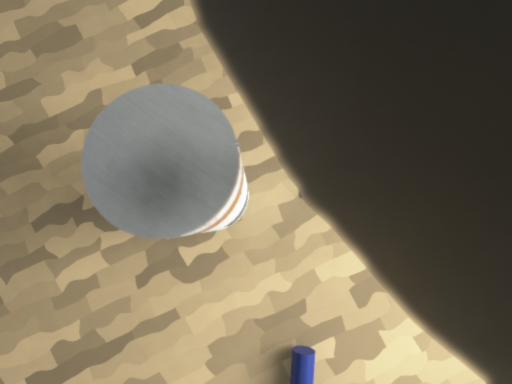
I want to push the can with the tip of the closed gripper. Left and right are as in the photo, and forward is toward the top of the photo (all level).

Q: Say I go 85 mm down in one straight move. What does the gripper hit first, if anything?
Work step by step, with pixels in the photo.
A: Path of the gripper's tip: (324, 173) to (294, 195)
Height above the table: 129 mm to 44 mm
Nothing is in the way.
Answer: Nothing
